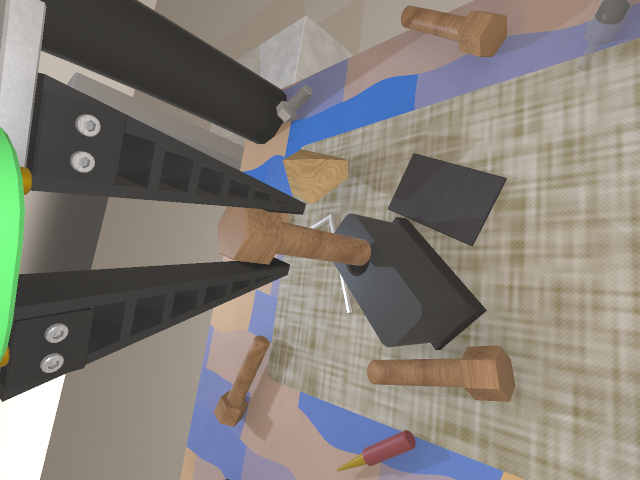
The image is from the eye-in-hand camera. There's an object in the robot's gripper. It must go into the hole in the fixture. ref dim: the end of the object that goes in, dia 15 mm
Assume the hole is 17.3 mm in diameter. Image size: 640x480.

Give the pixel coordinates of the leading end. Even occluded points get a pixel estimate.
(362,252)
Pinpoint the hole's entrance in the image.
(357,259)
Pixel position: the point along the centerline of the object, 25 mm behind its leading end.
(331,247)
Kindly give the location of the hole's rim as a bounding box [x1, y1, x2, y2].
[347, 245, 368, 274]
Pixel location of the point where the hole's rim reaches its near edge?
(368,261)
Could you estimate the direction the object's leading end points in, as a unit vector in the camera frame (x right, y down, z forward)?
[0.71, 0.14, 0.69]
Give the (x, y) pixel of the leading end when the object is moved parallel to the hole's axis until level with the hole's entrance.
(366,253)
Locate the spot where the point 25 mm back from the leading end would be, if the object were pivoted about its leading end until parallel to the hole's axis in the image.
(329,248)
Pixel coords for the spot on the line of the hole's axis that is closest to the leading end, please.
(353,259)
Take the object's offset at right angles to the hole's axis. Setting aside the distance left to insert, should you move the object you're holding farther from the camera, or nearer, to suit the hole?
Farther
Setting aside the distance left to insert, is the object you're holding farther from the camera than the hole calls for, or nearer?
Nearer
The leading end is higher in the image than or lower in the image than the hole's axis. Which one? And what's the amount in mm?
4.4 mm higher
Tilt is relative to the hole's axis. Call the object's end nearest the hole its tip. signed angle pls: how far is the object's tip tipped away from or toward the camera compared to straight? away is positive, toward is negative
+4°
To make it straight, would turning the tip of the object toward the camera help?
Yes
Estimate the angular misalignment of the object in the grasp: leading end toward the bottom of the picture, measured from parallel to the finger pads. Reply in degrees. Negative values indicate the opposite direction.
4
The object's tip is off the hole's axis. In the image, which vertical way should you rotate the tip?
Up
